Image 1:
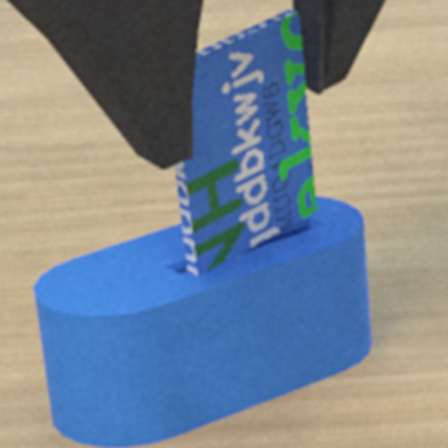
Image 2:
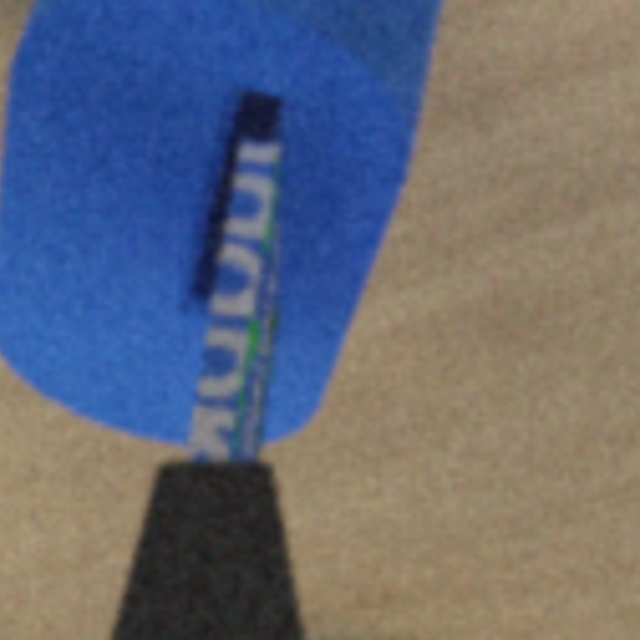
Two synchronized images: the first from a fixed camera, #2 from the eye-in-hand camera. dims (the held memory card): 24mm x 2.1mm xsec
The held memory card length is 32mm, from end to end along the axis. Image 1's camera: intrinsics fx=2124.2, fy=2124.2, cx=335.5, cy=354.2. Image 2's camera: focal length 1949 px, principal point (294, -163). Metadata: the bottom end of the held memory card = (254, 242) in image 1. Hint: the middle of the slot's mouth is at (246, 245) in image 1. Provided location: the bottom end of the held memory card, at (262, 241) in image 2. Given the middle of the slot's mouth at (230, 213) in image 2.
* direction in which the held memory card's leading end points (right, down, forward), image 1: [0.08, 0.85, 0.53]
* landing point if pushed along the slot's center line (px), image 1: (254, 249)
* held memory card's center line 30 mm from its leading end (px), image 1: (232, 52)
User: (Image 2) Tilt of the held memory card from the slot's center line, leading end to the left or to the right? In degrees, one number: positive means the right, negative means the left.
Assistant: -5
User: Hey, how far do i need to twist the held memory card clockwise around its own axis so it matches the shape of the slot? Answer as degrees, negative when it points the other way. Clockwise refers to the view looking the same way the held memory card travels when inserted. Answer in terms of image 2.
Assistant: 8
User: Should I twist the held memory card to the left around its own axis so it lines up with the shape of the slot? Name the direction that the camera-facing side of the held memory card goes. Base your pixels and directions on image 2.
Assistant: no
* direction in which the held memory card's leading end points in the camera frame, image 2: [0.14, -0.77, 0.62]
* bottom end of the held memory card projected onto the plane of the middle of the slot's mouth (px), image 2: (266, 224)
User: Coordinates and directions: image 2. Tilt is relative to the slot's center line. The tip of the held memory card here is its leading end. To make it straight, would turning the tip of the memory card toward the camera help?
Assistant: No
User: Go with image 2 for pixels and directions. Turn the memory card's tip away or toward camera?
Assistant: away
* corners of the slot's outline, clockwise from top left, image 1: (171, 266), (308, 220), (318, 224), (181, 271)
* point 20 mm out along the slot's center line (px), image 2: (145, 523)
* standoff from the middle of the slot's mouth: 1.2 mm
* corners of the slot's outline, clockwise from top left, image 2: (238, 93), (282, 105), (223, 316), (186, 305)
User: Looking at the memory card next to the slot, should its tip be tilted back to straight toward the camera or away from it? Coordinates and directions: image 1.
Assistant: Its tip should be tilted back toward the camera.
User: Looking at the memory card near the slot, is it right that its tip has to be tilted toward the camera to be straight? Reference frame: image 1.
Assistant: Yes
